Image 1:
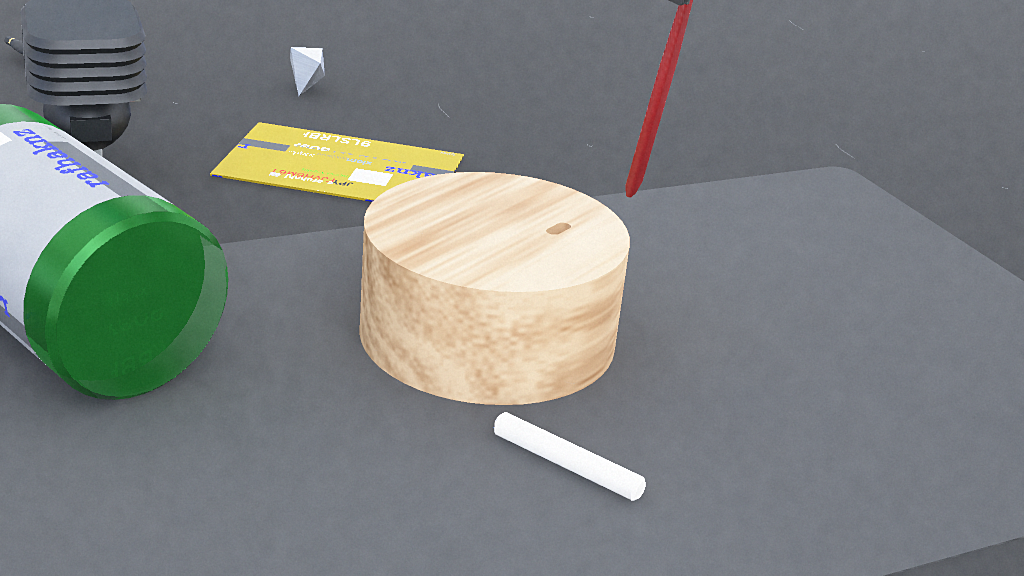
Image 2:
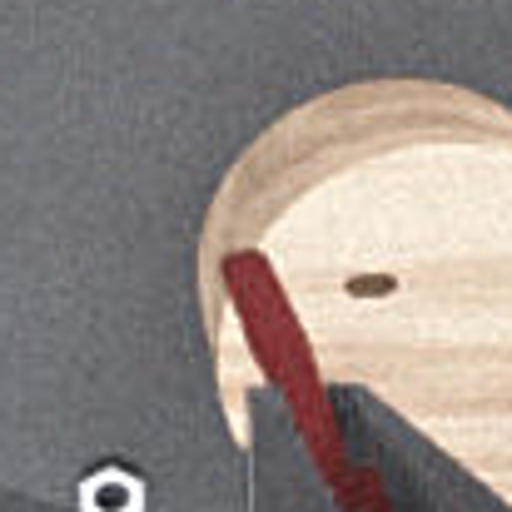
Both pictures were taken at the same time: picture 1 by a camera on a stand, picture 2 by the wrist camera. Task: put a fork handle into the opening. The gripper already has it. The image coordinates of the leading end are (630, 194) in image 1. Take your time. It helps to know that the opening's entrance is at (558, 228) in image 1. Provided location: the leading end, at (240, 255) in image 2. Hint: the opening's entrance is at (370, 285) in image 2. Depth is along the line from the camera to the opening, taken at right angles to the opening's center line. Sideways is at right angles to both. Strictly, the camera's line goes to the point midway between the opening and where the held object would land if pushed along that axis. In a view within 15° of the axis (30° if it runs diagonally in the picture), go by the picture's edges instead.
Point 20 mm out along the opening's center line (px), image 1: (565, 168)
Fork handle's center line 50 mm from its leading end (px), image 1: (672, 48)
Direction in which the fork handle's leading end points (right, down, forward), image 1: [-0.20, 0.82, 0.54]
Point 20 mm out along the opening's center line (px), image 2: (395, 337)
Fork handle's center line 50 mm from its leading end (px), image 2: (284, 356)
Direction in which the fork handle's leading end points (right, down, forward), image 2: [-0.02, -0.43, 0.90]
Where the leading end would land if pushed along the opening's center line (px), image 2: (235, 238)
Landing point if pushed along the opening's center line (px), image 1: (628, 214)
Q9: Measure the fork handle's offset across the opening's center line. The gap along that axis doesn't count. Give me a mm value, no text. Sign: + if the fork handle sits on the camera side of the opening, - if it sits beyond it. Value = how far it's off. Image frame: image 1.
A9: -16
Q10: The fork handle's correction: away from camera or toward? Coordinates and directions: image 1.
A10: Toward the camera.
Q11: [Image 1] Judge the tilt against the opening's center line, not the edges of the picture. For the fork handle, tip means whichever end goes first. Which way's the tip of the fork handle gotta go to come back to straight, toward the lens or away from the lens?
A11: Toward
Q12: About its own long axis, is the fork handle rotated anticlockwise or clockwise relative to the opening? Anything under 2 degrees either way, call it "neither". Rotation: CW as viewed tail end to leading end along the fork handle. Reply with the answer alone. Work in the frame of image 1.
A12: Anticlockwise
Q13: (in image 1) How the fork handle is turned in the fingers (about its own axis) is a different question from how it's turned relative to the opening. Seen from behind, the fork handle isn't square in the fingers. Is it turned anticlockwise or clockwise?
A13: anticlockwise
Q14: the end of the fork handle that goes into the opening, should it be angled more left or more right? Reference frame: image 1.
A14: right
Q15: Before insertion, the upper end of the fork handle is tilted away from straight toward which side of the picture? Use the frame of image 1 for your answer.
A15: Right
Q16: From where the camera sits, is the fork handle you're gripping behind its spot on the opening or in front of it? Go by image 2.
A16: In front
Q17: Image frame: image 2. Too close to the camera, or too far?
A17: Too close.
